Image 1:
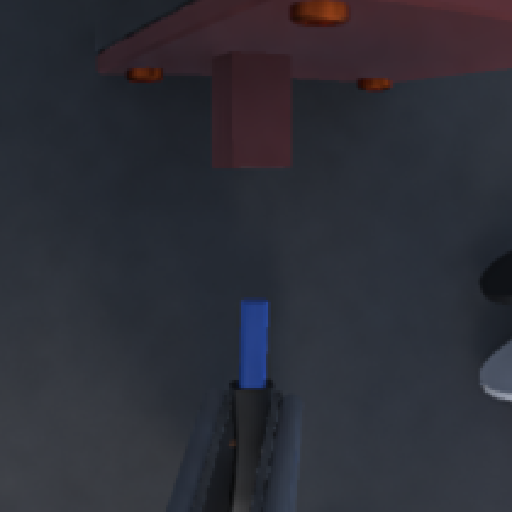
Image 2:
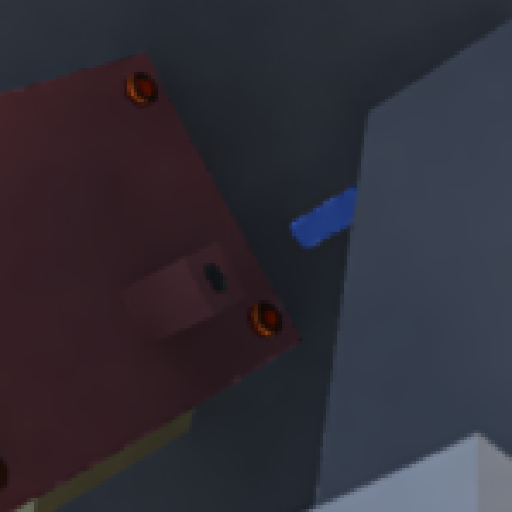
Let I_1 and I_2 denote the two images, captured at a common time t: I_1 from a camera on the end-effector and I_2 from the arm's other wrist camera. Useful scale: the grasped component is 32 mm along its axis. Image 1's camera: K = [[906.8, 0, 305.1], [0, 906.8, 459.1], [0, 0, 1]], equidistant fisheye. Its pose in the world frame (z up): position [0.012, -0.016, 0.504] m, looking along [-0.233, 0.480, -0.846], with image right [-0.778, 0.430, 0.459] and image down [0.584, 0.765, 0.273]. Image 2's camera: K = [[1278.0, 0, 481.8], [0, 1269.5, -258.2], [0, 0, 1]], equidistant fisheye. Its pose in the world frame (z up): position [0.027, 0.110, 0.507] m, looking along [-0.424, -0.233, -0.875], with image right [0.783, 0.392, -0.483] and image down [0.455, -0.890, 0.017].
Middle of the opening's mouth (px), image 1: [251, 167]
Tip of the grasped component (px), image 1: [255, 301]
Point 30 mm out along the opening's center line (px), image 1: [253, 397]
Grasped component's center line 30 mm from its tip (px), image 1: [247, 497]
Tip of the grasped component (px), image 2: [300, 235]
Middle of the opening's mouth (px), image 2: [215, 278]
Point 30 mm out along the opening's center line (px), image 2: [382, 193]
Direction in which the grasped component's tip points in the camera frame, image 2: [-0.79, 0.59, 0.18]
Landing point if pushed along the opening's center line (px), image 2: [210, 280]
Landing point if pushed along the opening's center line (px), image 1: [254, 167]

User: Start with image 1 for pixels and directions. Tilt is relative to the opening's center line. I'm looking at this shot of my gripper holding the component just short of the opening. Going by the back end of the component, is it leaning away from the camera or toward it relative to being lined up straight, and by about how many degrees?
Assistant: Away from the camera, 13.3°

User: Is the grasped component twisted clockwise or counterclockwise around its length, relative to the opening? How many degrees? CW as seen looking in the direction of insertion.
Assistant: Hard to tell from this view: probably between 17.0° clockwise and 20.0° counterclockwise. A closer look or another angle would help.

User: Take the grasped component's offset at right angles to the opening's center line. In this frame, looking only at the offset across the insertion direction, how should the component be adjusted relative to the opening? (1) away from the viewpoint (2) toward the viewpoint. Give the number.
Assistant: 1

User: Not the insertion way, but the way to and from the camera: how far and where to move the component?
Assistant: 0.8 mm farther from the camera

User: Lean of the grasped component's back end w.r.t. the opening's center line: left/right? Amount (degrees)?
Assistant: Left, 2.7°

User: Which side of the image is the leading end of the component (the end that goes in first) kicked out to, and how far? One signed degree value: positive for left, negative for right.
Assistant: -2.7°

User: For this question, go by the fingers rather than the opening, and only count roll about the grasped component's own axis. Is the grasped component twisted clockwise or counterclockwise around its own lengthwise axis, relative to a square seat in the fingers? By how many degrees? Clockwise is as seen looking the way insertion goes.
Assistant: Unclear from this view: probably between 40.0° clockwise and 3.0° clockwise. I'd look again from closer, or from another side.
